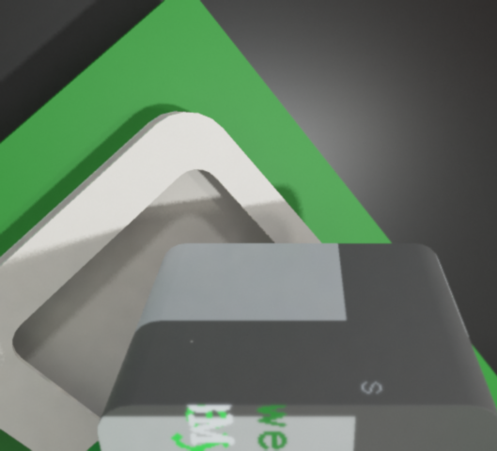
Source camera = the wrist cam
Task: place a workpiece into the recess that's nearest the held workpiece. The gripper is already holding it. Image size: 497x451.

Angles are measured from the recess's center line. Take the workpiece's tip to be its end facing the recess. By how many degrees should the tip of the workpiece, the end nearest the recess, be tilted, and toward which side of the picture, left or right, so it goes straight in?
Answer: 21.9° to the left
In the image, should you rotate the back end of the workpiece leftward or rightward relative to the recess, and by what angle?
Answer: Rightward, 21.9°
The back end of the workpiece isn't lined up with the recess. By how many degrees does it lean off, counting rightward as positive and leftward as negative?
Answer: -21.9°
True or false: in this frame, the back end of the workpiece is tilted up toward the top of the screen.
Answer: False
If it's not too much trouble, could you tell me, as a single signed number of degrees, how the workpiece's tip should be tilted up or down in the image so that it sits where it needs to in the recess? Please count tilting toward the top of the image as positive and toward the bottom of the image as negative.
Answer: -15.8°
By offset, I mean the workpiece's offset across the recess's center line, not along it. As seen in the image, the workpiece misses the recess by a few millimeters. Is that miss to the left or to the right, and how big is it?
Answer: To the right, 19.6 mm
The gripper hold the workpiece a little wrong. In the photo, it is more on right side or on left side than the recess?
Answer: Right side
